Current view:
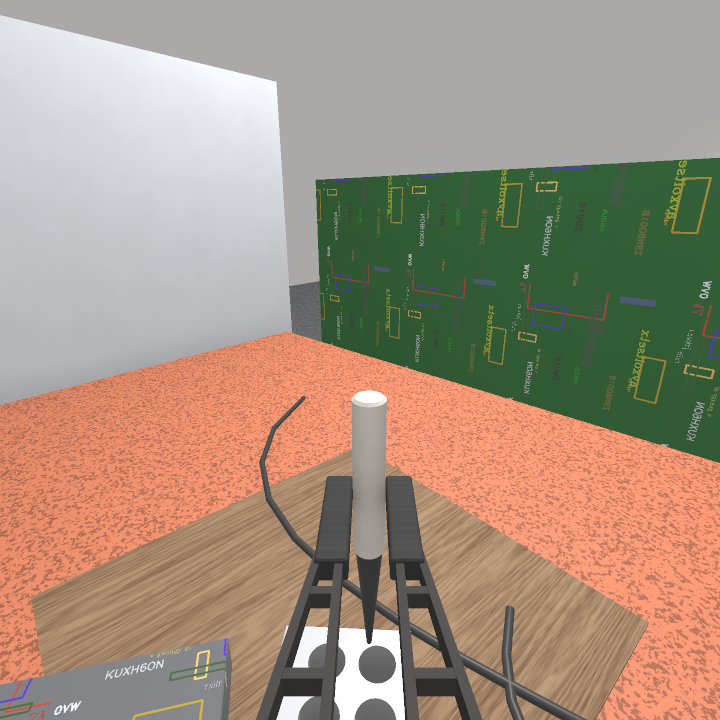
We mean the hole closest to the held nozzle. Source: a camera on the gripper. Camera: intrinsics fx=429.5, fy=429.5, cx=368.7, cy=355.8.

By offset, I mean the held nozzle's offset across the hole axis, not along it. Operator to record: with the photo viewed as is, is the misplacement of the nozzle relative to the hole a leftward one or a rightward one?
Leftward
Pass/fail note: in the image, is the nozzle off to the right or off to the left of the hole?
Off to the left
